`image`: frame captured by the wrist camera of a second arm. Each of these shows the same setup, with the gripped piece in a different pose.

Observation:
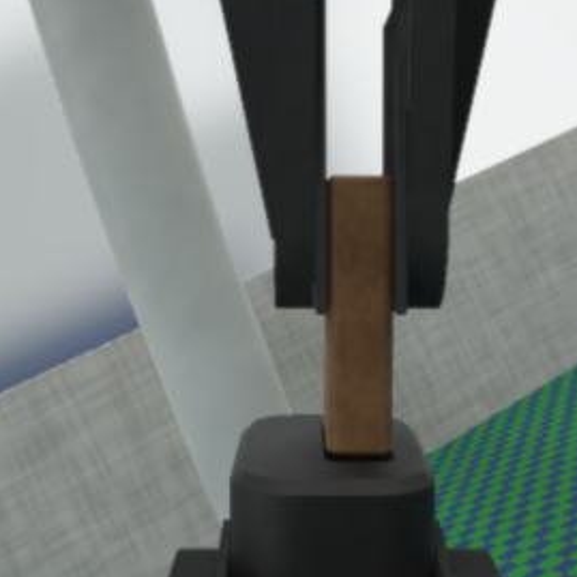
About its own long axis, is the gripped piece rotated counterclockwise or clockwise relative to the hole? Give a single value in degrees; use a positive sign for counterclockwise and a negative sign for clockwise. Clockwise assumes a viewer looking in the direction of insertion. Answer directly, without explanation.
0.0

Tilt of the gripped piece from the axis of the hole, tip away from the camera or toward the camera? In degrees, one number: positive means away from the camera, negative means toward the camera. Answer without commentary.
0.0

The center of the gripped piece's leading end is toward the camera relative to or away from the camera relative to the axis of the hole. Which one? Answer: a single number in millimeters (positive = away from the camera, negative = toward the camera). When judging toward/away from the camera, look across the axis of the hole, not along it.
0.0

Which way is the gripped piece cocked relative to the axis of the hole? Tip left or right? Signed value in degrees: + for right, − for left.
0.0

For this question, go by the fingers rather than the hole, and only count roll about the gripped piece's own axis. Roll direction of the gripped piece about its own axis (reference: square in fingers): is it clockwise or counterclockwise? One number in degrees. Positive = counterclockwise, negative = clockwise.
0.0

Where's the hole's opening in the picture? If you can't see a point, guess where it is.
[355, 440]

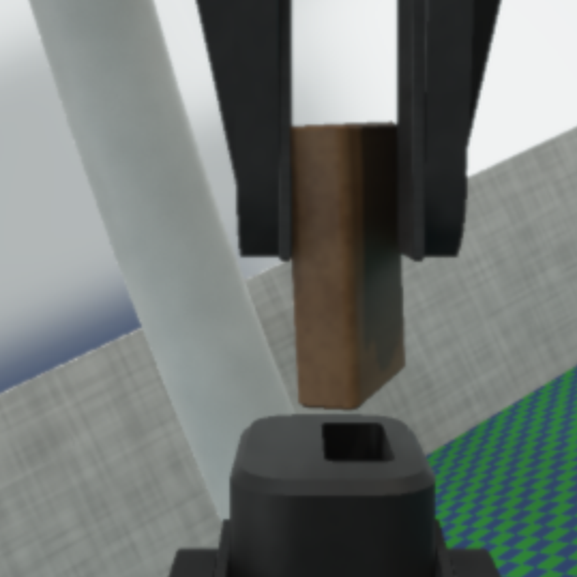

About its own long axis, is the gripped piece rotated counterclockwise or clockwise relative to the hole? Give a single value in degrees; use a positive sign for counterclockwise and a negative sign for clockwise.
-21.3

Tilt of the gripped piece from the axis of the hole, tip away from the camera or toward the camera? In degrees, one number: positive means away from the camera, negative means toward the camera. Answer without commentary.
4.6

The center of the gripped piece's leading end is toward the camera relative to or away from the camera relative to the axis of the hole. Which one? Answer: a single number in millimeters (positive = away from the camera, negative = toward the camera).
-1.9

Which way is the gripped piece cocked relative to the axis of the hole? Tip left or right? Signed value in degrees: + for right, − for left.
2.5

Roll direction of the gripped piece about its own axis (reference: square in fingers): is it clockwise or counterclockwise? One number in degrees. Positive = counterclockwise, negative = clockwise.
-21.2

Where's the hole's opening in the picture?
[355, 440]

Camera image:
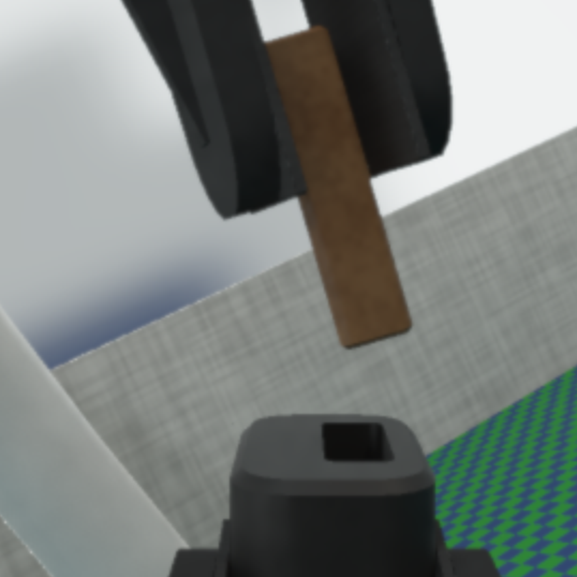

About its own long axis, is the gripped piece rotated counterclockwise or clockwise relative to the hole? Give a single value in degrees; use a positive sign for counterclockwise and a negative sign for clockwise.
-0.4

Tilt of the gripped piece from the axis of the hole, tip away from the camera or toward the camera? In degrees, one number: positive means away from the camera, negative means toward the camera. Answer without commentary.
-0.1

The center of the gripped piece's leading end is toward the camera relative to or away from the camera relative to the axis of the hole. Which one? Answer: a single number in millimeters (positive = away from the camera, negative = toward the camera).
-13.6

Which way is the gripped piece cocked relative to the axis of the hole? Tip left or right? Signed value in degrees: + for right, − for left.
16.4

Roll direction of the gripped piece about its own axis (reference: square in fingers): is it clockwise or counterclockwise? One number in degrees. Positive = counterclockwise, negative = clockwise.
-16.8

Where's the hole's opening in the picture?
[355, 440]

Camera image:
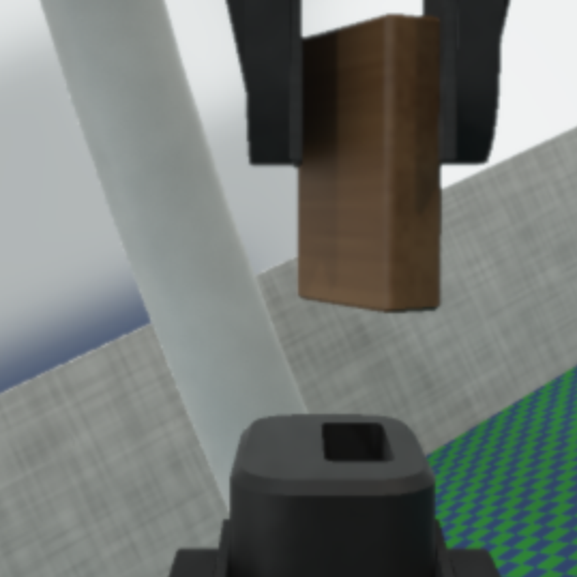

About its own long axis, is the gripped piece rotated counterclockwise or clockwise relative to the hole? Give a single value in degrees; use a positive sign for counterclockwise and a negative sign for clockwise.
29.6

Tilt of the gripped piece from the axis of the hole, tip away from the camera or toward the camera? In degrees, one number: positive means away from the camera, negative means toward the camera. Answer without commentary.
0.0

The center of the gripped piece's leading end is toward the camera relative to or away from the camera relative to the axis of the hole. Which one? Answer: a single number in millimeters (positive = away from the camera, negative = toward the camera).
-6.4

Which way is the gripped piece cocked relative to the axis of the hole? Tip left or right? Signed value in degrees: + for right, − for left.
0.0

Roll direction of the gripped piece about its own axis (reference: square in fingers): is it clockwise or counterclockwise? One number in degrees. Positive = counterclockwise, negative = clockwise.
29.6

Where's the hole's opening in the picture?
[355, 440]

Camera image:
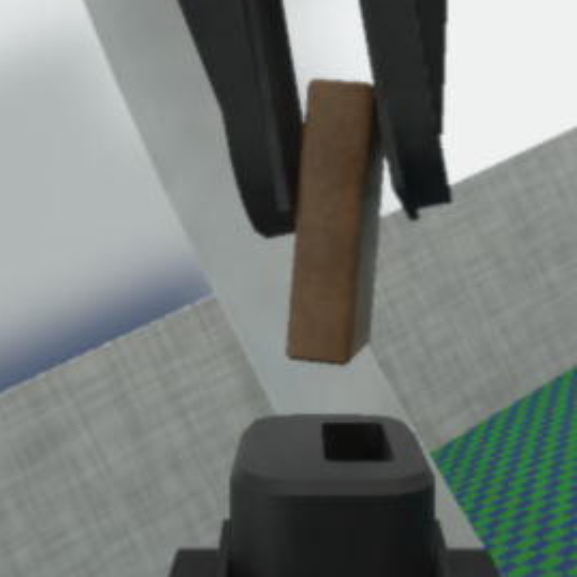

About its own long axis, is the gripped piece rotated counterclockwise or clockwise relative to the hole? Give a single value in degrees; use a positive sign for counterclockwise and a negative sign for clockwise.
-10.5

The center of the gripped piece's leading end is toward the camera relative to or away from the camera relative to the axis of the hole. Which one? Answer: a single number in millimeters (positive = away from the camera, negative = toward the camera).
-0.9

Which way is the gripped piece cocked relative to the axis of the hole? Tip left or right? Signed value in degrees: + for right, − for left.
-4.7

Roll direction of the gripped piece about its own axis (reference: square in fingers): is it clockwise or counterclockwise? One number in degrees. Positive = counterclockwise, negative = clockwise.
-0.8

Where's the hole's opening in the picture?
[355, 440]

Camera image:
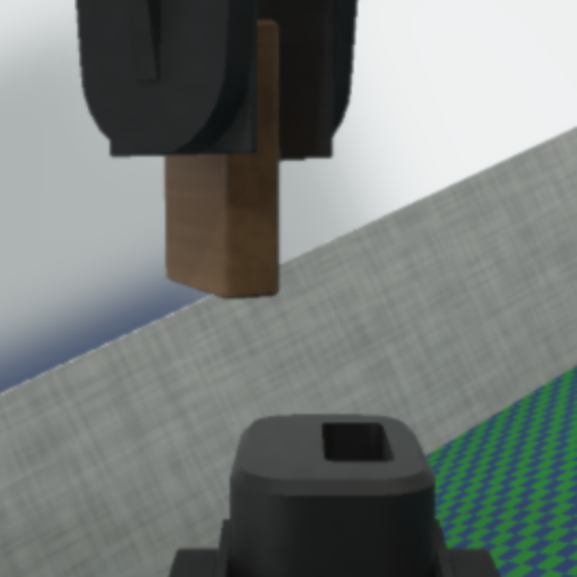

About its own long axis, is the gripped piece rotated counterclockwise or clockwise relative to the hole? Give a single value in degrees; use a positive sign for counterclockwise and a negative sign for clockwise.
27.3

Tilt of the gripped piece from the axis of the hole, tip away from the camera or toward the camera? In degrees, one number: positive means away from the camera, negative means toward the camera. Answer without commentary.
3.4

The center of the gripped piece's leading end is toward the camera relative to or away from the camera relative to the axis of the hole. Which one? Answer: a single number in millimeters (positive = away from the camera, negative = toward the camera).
2.5

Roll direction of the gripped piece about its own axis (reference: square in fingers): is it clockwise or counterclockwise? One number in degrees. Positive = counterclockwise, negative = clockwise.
-30.3

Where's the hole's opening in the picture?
[355, 440]

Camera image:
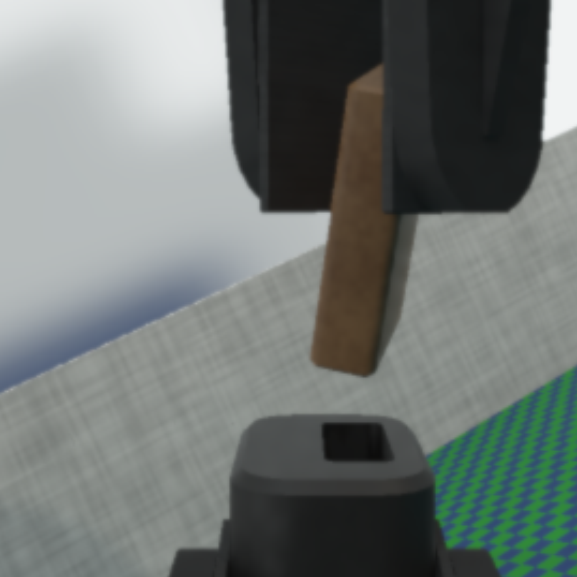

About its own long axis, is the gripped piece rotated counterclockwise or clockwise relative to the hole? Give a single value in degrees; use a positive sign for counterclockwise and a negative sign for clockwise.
-13.2

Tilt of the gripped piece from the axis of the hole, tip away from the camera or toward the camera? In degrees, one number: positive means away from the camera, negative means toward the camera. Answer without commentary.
15.8

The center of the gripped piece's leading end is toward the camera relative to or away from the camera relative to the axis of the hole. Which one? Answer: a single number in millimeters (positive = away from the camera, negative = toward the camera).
-3.2

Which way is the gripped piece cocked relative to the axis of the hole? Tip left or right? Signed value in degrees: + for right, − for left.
-8.2

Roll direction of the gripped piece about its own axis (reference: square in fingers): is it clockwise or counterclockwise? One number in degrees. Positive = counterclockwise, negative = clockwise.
29.6

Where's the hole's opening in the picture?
[355, 440]

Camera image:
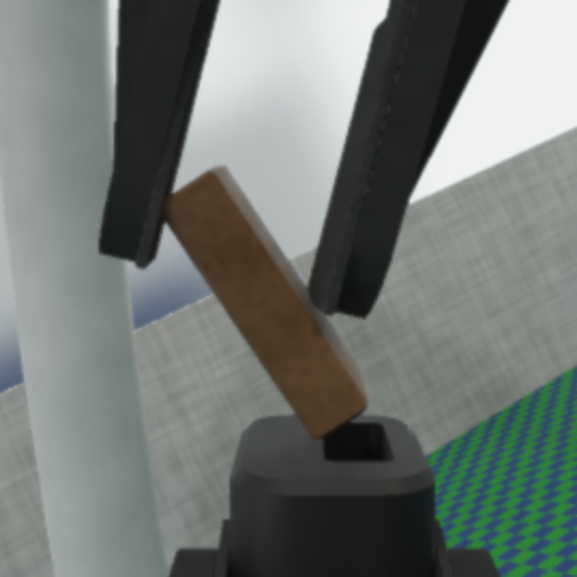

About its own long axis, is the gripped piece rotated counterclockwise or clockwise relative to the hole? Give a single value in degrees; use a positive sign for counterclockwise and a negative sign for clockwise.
-0.9

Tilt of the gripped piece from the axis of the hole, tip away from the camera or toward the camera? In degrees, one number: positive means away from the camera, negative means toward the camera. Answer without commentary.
6.0

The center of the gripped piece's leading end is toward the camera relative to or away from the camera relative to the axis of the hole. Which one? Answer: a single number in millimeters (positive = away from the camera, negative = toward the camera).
-2.7

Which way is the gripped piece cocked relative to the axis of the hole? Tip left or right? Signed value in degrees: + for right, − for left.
33.1

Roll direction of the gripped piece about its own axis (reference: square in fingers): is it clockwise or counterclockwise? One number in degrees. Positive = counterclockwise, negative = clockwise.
-5.5

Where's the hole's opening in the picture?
[355, 440]
